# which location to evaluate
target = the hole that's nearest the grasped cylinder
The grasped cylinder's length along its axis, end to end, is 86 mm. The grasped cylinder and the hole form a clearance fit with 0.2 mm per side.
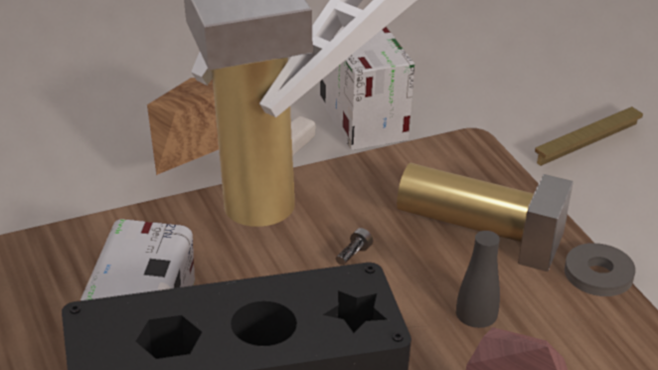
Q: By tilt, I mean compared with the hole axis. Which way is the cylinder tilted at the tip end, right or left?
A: Right
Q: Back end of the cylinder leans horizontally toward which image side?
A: Left
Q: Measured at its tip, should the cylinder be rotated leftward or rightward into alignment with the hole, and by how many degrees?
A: Leftward, 3°
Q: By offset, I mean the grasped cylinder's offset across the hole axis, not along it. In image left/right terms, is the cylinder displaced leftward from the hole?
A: Yes
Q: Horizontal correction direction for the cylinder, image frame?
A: right
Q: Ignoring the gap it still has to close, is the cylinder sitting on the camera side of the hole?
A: Yes
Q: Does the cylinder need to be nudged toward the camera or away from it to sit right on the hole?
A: Away from it
